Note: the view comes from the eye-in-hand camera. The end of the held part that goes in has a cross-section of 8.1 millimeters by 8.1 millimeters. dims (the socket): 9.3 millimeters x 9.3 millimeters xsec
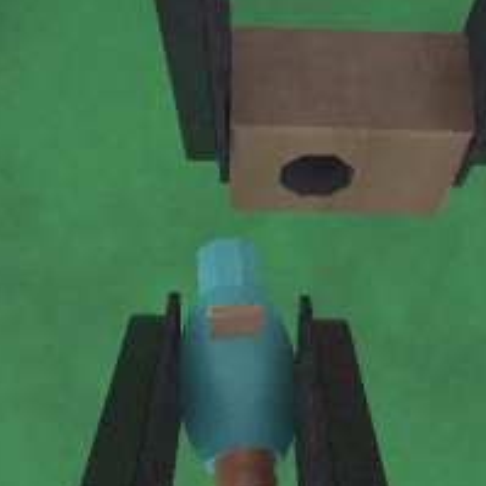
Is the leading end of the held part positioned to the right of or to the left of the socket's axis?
Left

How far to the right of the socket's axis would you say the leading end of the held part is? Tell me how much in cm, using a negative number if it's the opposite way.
-1.20

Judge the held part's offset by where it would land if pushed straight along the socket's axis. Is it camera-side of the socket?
No.

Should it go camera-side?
Yes.

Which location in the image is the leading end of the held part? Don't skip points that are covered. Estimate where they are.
[226, 254]

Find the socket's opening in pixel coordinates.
[316, 176]

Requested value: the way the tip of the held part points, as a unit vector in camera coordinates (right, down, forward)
[-0.09, -0.92, 0.39]

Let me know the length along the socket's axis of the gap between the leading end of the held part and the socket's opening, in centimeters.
0.89

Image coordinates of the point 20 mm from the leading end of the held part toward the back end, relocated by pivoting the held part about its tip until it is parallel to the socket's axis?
[222, 392]

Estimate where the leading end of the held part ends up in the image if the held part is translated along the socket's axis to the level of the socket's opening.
[228, 198]
